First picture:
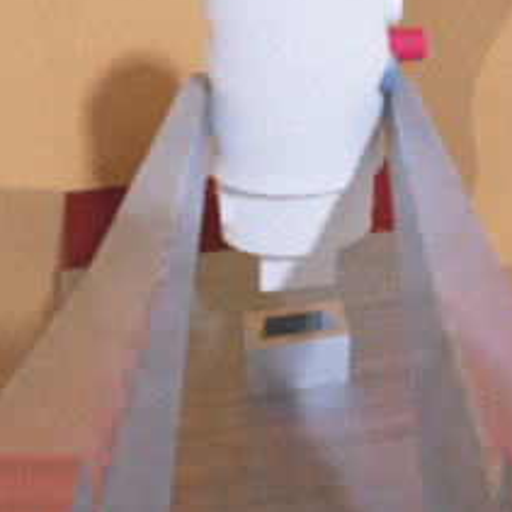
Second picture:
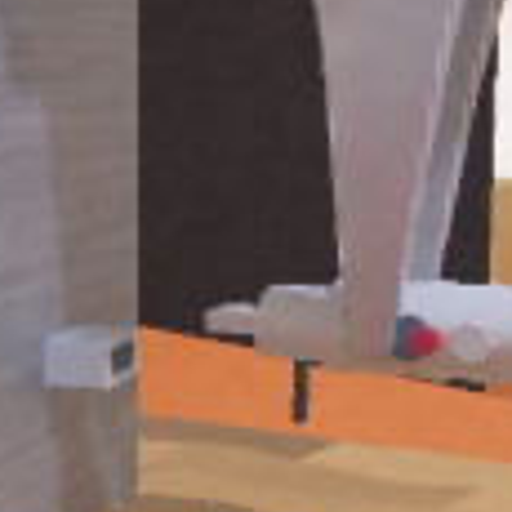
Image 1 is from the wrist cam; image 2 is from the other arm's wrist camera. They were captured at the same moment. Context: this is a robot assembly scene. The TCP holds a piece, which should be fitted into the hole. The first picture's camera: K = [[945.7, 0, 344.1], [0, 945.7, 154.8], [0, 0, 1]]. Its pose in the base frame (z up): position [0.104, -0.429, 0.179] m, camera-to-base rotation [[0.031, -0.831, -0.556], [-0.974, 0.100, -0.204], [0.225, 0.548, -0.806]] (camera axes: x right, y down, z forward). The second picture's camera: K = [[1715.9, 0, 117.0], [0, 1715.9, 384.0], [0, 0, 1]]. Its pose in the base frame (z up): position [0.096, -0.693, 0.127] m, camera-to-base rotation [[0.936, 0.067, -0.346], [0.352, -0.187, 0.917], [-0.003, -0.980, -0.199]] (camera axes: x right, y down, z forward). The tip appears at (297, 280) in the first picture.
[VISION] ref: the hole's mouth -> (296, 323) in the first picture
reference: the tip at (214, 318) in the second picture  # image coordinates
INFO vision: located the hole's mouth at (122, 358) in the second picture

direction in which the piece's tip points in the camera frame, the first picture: [-0.03, 0.83, 0.56]
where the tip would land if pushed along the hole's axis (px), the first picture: (296, 358)
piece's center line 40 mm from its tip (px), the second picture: (480, 333)
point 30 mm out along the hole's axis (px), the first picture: (297, 155)
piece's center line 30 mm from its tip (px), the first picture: (297, 84)
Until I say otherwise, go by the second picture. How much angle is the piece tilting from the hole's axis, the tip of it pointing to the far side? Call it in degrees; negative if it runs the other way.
0.0
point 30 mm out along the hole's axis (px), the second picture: (311, 370)
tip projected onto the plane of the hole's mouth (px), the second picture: (124, 313)
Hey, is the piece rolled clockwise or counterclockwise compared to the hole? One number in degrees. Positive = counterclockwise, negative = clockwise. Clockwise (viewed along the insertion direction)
-2.4
